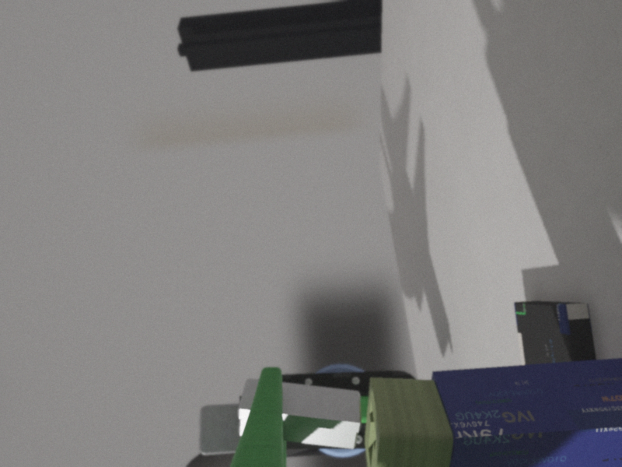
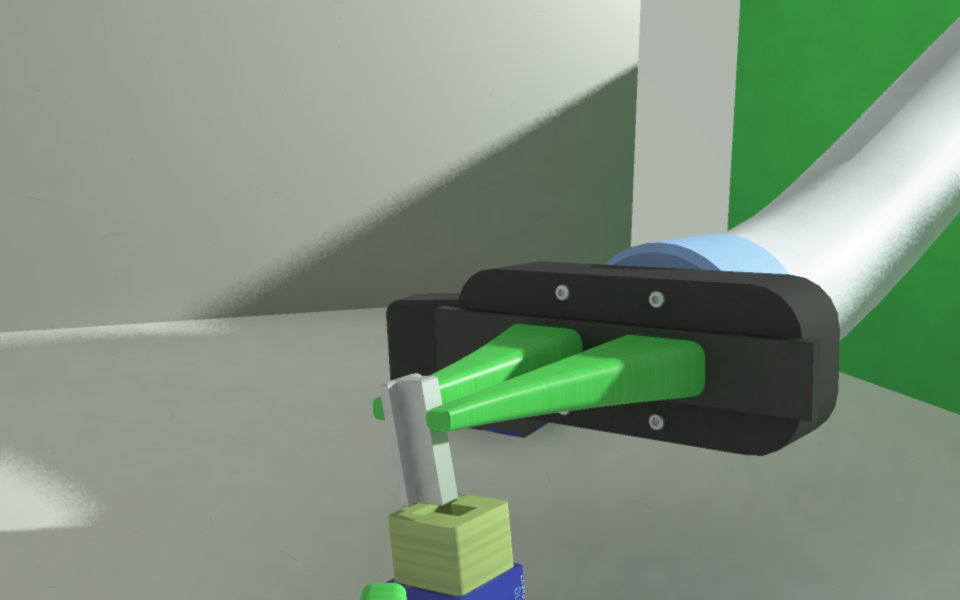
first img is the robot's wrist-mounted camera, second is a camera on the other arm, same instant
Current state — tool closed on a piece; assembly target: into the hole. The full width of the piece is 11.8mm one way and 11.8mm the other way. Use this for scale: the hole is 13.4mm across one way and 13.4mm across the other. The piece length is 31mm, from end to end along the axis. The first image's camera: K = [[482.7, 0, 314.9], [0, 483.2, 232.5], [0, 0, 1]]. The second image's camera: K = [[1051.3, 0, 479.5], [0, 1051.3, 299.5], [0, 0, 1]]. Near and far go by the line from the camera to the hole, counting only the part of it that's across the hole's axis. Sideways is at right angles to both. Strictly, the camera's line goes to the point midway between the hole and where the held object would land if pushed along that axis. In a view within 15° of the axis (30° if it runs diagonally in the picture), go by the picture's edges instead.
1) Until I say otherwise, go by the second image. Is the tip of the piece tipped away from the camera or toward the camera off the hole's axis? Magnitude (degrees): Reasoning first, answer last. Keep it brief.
If it were straight, the piece would be seen about 73° from end-on
It's seen about 75° from end-on
Its back end leans 75 - 73 = 2° away from the camera, so its tip points toward the camera
So: toward, 2°
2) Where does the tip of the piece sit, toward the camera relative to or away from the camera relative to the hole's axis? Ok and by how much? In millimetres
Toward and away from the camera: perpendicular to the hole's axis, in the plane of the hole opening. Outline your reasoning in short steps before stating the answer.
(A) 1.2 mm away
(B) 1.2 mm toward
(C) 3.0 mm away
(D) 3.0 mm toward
The second image: tip at (433, 501), hole at (448, 508)
The first image: tip at (358, 424), hole at (371, 438)
Let g be the gap along the axis, d the offset away from the second image's camera, and s the offset to the right in the second image
s ≈ -3.4 mm
In the second image it looks 2.1 mm out along the axis: 0.95 g + 0.3 d = 2.1
In the first image it looks 3.5 mm out along the axis: 0.99 g - 0.12 d = 3.5
Solving: g = 3.2 mm, d = -3.0 mm
So: D
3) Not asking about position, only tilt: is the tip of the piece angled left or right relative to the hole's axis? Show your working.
Tip at (433, 501)
30 mm back along its center line: (413, 383)
If it were straight, that would be at (422, 383)
The difference has a component of 8.8 px left
At about 4.07 px/mm, that's 8.8 / 4.07 = 2.2 mm
Its back end leans asin(2.2 / 30) = 4° that way, so its tip points right
So: right
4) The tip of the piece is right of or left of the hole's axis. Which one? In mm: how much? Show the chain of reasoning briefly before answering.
Tip at (433, 501), hole at (448, 508)
Gap along the axis ≈ 3.2 mm
Pushed straight in, it lands at (434, 513)
Its miss has a component of 13.6 px left
Scale that way ≈ 3.99 px/mm
Offset = 13.6 / 3.99 = 3.4 mm
So: left, 3.4 mm
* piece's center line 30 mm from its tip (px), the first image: (246, 410)
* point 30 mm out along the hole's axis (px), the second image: (436, 392)
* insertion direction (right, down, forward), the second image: [0.09, 0.99, 0.11]
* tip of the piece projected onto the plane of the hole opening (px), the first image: (369, 424)
